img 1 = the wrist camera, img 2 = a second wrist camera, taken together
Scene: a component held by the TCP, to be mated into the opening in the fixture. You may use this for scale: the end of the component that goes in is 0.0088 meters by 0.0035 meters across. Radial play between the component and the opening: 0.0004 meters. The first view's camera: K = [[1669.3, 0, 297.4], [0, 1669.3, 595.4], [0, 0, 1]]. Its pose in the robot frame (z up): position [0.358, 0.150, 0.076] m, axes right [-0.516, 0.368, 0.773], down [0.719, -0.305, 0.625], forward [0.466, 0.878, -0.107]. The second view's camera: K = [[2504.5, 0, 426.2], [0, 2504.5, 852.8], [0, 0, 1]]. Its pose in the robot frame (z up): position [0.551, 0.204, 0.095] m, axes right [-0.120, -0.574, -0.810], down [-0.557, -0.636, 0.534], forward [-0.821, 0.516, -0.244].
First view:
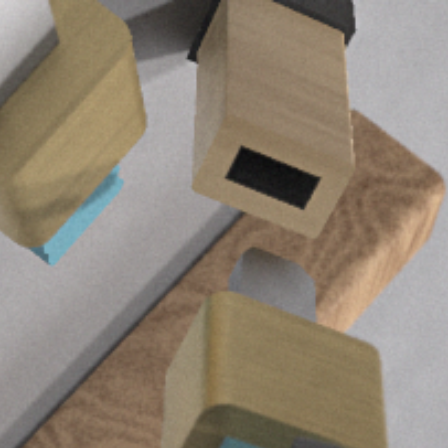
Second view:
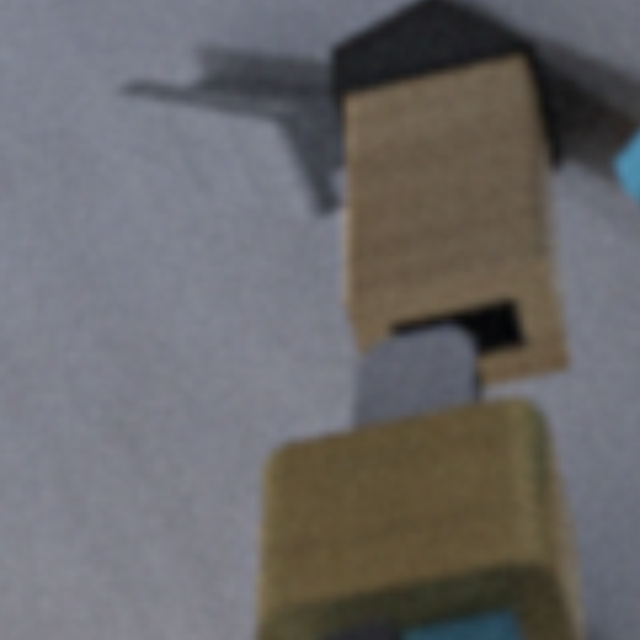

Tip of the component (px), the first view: [271, 262]
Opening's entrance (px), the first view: [272, 178]
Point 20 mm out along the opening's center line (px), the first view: [274, 281]
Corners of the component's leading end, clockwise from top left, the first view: [253, 246], [298, 263], [289, 278], [244, 261]
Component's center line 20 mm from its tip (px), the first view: [272, 374]
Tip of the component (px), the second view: [417, 345]
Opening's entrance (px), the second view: [459, 335]
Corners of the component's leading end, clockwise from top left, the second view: [377, 341], [450, 325], [456, 350], [384, 365]
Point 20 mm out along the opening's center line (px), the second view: [467, 493]
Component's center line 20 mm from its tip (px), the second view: [421, 510]
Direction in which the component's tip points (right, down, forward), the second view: [-0.02, -0.71, 0.71]
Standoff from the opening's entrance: 8 mm
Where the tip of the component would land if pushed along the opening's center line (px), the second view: [415, 285]
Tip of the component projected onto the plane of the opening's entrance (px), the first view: [271, 222]

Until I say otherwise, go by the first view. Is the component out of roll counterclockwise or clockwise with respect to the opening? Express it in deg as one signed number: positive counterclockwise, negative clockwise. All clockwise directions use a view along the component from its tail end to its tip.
0.0

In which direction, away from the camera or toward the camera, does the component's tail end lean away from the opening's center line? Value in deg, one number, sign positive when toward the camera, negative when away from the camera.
-0.3

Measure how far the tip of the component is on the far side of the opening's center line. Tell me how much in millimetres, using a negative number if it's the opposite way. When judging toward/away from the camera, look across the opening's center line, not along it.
6

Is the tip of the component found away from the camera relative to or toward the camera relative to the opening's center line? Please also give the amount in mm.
6 mm away

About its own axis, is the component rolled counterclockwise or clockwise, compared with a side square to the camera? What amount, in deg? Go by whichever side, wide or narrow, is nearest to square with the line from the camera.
25.3° clockwise
